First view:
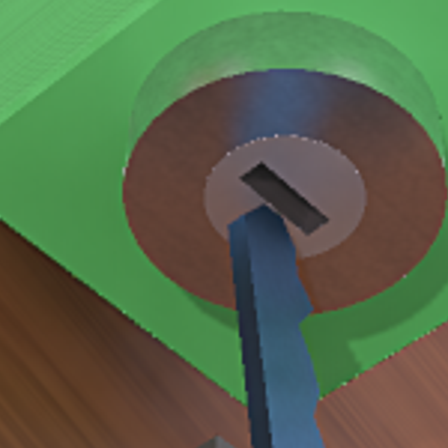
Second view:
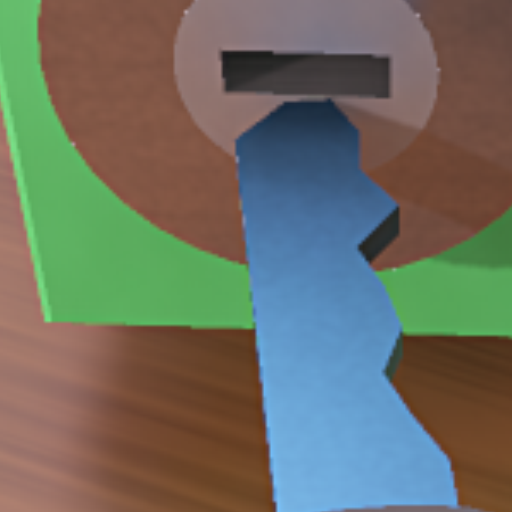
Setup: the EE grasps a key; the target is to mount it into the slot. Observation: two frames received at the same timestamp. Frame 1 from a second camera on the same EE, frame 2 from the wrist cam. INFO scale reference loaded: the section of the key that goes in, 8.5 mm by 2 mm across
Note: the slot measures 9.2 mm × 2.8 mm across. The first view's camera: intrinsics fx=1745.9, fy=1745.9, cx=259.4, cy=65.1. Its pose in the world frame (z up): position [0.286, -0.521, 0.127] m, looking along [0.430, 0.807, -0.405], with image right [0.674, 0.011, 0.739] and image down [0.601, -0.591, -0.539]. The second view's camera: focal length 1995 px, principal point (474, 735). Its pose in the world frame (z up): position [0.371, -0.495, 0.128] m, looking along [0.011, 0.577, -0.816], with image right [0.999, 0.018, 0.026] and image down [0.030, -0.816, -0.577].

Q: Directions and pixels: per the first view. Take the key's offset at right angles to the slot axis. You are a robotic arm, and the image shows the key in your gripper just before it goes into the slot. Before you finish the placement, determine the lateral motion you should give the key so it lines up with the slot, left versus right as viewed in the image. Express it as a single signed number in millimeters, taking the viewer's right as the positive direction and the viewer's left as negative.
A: +1.8 mm
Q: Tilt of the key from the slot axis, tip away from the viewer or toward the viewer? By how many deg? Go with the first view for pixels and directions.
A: 7° toward
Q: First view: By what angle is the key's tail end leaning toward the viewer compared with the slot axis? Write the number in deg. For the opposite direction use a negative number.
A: -7
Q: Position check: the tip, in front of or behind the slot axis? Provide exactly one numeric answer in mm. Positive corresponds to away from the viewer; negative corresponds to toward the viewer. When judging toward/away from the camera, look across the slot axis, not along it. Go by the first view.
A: 1.7
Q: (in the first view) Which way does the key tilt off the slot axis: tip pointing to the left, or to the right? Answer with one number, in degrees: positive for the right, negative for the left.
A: -6
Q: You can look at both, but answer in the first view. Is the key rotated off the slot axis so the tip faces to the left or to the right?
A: Left
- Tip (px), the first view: (264, 215)
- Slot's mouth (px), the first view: (285, 199)
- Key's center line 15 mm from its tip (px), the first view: (282, 348)
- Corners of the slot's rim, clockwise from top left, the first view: (238, 177), (261, 161), (330, 220), (307, 235)
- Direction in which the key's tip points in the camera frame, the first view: [-0.10, -0.68, 0.73]
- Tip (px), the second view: (308, 115)
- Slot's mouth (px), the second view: (306, 73)
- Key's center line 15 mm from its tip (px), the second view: (335, 299)
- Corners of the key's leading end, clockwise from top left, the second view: (284, 101), (330, 98), (331, 129), (286, 132)
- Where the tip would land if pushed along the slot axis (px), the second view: (308, 111)
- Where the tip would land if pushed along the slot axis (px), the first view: (264, 213)
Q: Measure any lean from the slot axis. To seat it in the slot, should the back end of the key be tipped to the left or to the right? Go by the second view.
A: left
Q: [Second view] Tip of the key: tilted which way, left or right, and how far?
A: 9° to the left
